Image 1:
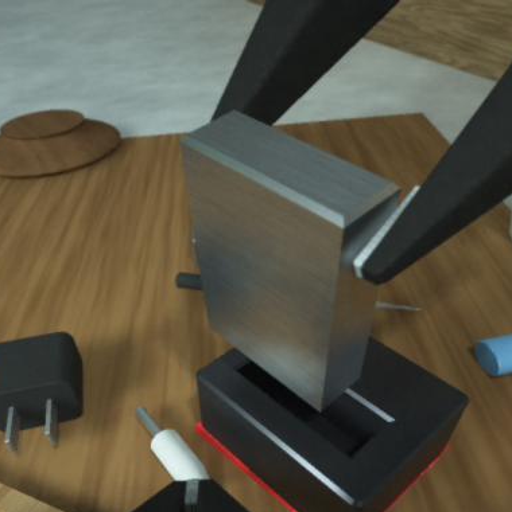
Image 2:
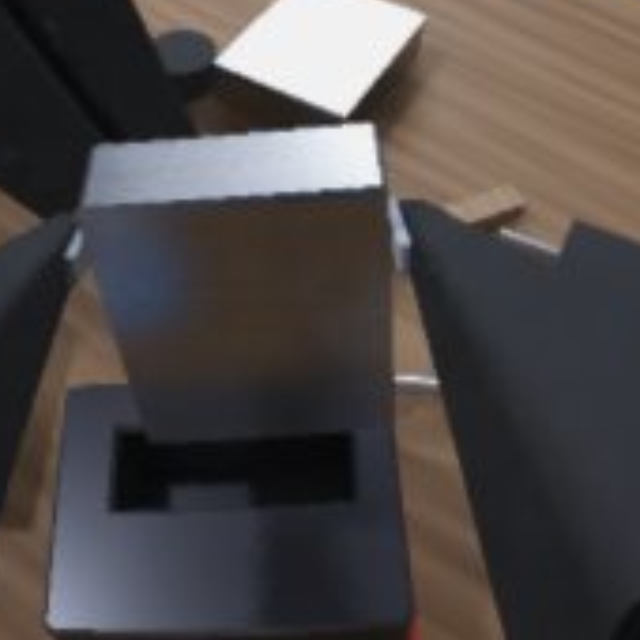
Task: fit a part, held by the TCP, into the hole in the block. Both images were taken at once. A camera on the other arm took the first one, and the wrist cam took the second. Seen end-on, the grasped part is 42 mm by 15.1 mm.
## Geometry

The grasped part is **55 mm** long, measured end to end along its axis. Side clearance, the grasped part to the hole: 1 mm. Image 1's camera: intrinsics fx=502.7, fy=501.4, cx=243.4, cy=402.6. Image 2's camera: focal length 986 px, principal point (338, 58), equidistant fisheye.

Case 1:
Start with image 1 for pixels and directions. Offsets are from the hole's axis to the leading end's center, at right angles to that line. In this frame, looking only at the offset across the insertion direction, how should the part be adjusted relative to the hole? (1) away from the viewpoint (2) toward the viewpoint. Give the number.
2
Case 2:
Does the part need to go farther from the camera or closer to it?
Closer to the camera, by 1.3 mm.
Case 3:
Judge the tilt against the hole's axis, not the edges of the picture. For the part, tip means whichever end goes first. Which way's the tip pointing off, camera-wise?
Away from the camera.
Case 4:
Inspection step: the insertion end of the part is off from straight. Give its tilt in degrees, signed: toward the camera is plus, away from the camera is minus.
-5°
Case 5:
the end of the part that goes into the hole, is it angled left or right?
right
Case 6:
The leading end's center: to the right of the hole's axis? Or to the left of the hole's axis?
left
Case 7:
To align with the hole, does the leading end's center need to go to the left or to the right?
right
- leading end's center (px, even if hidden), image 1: (280, 353)
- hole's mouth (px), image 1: (309, 392)
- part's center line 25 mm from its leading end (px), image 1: (281, 283)
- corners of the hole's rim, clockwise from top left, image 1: (236, 368), (276, 341), (390, 419), (350, 455)
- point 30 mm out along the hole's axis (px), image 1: (321, 312)
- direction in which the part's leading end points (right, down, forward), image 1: [0.05, 0.57, 0.82]
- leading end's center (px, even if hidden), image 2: (271, 405)
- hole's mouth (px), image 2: (232, 465)
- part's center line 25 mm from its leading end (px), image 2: (254, 312)
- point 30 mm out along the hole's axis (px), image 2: (213, 379)
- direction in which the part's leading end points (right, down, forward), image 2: [0.05, 0.83, 0.56]
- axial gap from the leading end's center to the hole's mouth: 13.2 mm
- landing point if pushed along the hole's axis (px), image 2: (276, 440)
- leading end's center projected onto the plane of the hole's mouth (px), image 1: (278, 386)
